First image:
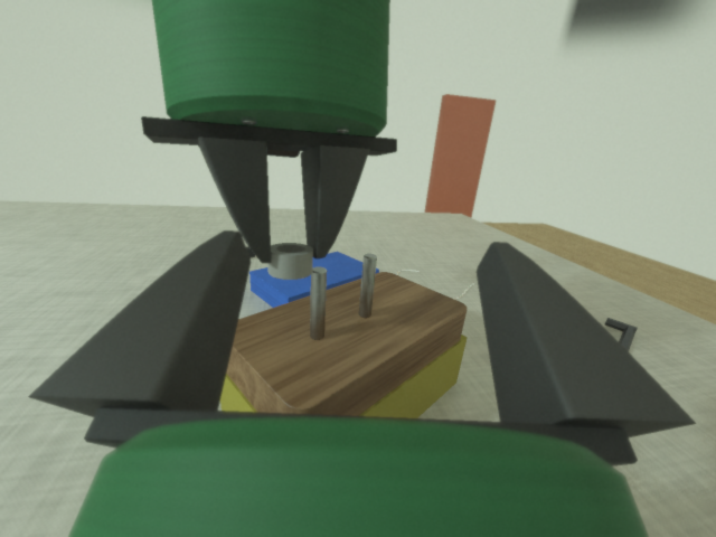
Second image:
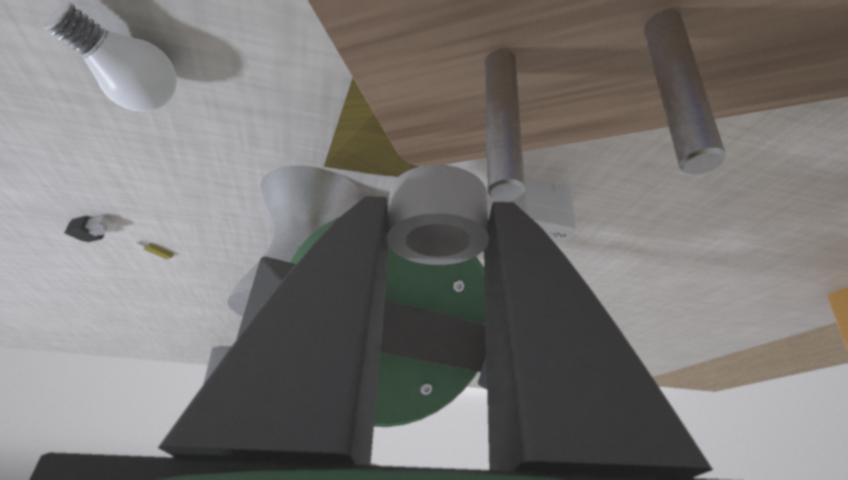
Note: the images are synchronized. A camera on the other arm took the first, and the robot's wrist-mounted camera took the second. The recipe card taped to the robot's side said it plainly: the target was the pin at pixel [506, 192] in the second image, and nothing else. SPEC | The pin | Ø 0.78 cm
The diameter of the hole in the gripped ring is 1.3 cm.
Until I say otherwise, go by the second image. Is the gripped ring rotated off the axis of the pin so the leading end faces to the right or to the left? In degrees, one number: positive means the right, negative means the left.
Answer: -1.3
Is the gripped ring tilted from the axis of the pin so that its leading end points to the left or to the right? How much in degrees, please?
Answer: Left, 1.3 deg
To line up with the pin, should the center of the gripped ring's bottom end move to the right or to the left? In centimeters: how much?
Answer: Right, 1.4 cm
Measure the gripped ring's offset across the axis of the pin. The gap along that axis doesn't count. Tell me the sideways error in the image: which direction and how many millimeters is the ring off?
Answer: Left, 14 mm
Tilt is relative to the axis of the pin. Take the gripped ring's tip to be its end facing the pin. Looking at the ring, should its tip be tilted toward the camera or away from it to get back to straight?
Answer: toward
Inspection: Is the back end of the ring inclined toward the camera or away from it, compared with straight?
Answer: The back end is inclined 1.9° toward the camera.
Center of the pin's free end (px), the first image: [319, 269]
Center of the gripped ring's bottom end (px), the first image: [290, 271]
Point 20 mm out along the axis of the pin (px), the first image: [320, 229]
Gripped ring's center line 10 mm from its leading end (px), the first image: [290, 251]
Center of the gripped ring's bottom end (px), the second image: [438, 194]
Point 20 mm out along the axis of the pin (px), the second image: [510, 281]
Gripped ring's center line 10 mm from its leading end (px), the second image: [437, 235]
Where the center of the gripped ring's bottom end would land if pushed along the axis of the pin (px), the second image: [438, 192]
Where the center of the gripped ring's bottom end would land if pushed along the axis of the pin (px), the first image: [290, 273]
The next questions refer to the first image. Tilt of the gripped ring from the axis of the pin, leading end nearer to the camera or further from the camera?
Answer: Nearer
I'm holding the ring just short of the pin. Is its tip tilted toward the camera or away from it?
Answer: Toward the camera.
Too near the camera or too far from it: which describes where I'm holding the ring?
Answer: Too near the camera.
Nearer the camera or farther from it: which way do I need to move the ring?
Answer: Farther from it.
